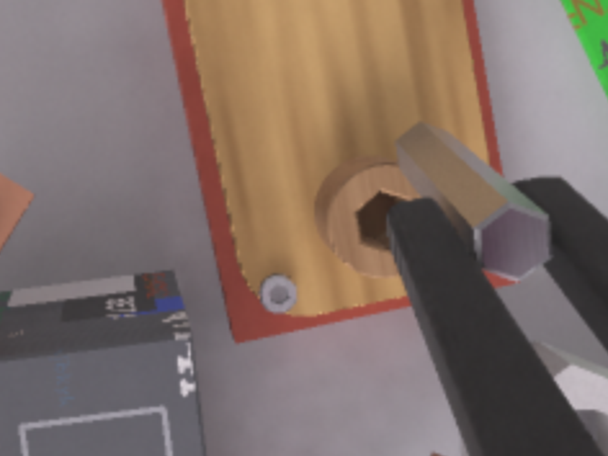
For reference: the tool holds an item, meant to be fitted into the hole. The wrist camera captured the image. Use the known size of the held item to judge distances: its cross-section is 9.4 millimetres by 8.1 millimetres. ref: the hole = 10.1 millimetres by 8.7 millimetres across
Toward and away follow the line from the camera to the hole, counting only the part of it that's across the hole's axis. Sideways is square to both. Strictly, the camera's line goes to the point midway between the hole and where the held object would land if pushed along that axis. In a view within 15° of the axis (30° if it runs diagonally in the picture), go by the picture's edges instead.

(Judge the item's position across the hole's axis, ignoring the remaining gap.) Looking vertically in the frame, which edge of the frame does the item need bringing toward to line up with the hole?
The bottom edge
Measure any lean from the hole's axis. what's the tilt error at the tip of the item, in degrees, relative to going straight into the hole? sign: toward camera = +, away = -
-2°
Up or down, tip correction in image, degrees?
Down 7°
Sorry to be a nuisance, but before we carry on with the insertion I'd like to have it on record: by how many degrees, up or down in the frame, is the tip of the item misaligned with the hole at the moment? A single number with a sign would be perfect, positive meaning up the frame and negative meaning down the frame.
+7°
